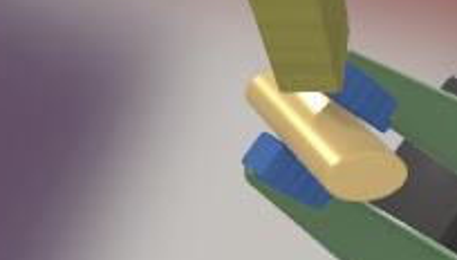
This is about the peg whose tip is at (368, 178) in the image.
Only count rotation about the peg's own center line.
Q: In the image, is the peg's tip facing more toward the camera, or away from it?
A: toward
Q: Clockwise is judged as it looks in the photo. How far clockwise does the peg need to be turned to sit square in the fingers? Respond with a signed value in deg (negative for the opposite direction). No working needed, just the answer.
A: +30
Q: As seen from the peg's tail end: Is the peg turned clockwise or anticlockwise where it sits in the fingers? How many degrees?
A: 30° clockwise
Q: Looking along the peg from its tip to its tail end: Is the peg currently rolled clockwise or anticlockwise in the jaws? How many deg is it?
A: 30° anticlockwise
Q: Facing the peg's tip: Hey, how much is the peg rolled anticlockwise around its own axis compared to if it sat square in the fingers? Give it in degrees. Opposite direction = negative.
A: +30
